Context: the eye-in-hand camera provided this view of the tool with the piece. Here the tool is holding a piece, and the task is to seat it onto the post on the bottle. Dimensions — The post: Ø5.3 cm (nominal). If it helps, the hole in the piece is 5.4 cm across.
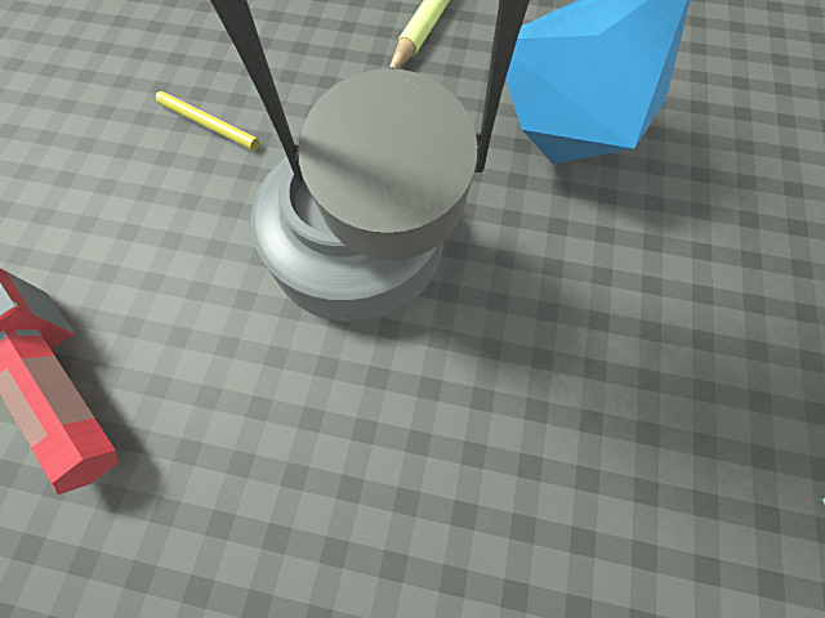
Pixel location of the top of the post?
(342, 188)

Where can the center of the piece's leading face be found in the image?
(392, 188)

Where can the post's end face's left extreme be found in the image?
(280, 197)

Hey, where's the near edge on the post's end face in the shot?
(350, 241)

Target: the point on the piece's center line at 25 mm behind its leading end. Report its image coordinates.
(388, 155)

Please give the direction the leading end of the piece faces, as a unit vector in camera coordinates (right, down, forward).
[-0.01, 0.19, 0.98]

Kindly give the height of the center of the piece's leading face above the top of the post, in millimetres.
8.1 mm

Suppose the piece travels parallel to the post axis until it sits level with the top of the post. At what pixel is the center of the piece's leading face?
(393, 201)

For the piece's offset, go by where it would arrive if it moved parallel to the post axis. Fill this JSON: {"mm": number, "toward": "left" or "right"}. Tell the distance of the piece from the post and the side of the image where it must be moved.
{"mm": 19.4, "toward": "left"}

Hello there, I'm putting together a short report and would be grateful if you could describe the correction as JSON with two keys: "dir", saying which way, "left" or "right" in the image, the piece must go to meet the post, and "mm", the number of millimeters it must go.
{"dir": "left", "mm": 19.4}

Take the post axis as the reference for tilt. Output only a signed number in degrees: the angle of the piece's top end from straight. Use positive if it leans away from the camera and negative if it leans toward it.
-11

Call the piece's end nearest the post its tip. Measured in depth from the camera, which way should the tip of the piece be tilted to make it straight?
Toward the camera

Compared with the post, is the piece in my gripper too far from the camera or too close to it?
It's too close to the camera.

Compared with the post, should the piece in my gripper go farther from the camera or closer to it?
It should go farther from the camera.
